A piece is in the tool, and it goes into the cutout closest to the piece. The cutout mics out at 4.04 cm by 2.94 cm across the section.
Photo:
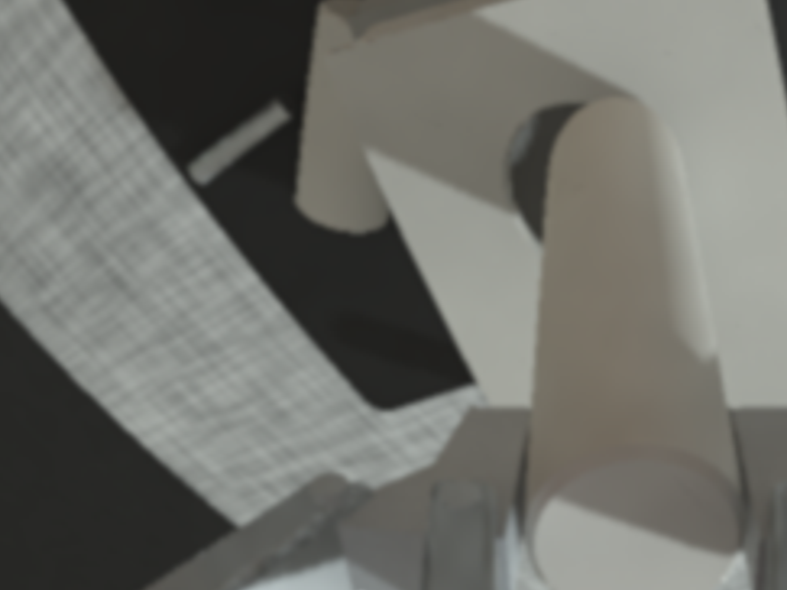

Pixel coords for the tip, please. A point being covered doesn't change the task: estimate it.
(616, 180)
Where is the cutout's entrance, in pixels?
(585, 197)
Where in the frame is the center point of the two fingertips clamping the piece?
(631, 440)
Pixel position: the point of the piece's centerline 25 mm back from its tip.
(620, 258)
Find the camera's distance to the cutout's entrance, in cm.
16.3 cm
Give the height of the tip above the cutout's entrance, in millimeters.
1
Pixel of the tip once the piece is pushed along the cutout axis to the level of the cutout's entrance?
(616, 178)
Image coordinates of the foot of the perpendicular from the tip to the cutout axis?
(585, 199)
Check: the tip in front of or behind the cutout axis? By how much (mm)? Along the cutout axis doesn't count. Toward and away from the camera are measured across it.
5 mm in front
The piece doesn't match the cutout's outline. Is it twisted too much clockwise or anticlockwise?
clockwise
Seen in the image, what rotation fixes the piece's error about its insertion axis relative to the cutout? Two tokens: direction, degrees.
anticlockwise 15.0
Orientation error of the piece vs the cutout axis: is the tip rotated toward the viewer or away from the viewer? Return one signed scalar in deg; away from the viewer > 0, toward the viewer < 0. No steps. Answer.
-0.4
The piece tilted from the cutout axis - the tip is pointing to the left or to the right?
left
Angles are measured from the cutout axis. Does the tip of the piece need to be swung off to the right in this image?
Yes.
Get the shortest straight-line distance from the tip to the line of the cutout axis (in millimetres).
7
